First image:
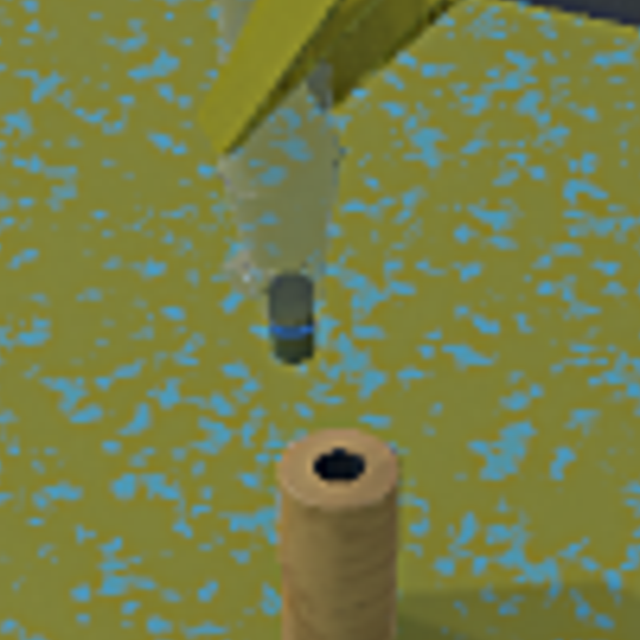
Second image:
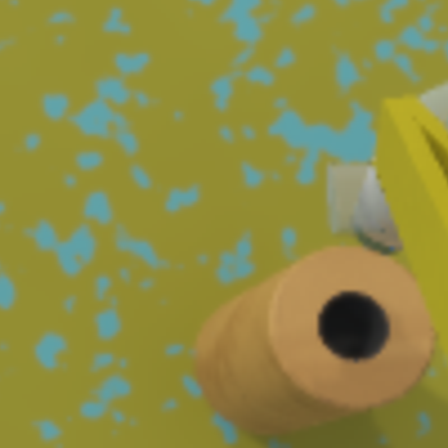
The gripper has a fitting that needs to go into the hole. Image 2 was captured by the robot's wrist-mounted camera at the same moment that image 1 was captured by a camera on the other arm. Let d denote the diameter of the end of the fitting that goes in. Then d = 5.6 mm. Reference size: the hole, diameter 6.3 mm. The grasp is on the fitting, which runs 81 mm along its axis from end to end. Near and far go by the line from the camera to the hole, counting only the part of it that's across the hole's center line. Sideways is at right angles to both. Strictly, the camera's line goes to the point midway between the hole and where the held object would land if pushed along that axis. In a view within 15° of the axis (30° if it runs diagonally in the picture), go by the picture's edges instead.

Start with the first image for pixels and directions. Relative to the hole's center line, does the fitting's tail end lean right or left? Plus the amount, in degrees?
2° left
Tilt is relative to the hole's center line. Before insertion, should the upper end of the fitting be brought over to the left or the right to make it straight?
right
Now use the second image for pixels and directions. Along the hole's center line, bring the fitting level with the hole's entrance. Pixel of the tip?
(331, 253)
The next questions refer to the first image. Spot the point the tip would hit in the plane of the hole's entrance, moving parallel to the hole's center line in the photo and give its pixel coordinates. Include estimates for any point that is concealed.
(295, 443)
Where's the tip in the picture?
(294, 349)
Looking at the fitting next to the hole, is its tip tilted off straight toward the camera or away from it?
Its tip is tilted off away from the camera.
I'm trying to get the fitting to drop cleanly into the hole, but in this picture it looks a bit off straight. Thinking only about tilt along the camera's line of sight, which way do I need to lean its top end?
Away from the camera
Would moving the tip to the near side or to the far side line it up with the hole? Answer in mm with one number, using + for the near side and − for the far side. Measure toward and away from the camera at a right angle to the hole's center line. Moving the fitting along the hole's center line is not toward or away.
4.5
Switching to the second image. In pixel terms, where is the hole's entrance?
(353, 326)
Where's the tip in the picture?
(384, 223)
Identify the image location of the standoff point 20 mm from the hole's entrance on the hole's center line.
(427, 294)
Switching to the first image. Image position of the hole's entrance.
(339, 466)
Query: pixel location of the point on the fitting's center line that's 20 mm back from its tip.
(285, 221)
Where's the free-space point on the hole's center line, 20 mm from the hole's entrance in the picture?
(341, 340)
